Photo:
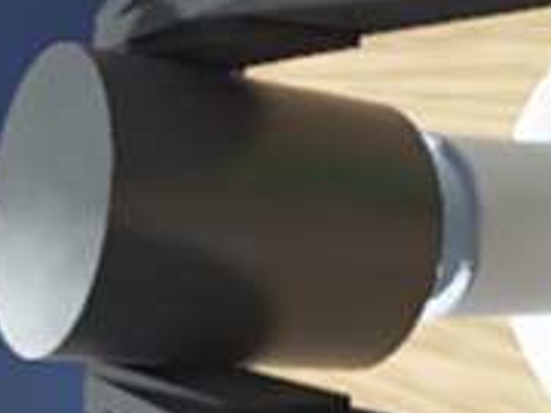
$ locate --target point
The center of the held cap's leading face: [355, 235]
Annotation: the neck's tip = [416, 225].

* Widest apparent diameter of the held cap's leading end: 271 px
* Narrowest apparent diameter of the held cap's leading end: 166 px
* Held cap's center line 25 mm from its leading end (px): [88, 204]
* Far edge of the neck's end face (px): [359, 224]
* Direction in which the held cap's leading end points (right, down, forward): [0.86, 0.12, 0.49]
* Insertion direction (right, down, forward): [0.87, 0.04, 0.49]
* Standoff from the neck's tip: 7.5 mm
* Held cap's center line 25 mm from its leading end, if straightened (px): [86, 231]

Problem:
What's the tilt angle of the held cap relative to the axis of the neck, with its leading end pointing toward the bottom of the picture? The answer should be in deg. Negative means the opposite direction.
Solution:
5
